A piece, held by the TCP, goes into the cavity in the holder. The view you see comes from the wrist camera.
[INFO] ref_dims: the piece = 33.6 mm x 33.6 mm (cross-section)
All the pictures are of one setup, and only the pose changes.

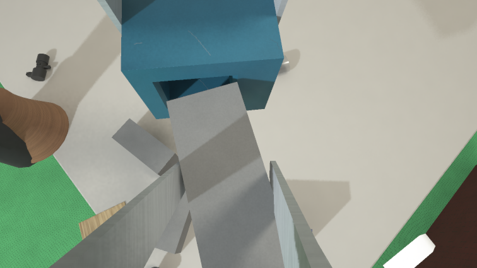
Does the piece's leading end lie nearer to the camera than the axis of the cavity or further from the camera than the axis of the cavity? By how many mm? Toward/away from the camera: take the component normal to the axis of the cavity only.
0.1 mm further

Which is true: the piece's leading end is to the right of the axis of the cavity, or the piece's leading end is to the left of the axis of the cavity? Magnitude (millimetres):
3.7 mm right
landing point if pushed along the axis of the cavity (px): (206, 93)

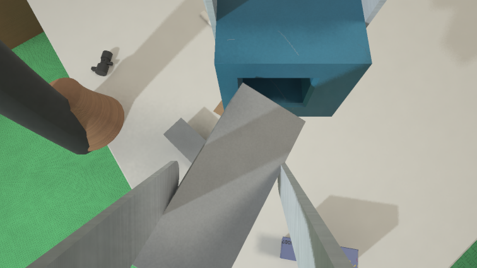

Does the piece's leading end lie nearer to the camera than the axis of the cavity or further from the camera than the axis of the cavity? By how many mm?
4.9 mm nearer

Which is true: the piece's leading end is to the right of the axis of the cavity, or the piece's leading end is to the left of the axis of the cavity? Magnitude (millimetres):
5.6 mm left
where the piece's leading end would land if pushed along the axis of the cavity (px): (264, 90)

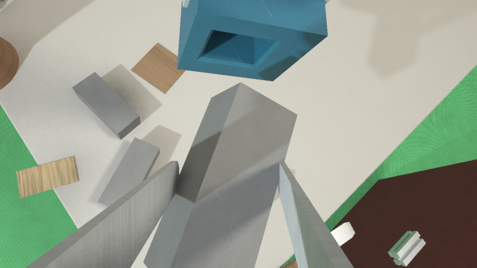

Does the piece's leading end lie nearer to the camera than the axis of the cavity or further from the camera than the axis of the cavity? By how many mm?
8.8 mm nearer

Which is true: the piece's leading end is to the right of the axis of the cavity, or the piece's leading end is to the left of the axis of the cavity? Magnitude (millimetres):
8.5 mm right
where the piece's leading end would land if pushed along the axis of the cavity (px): (251, 44)
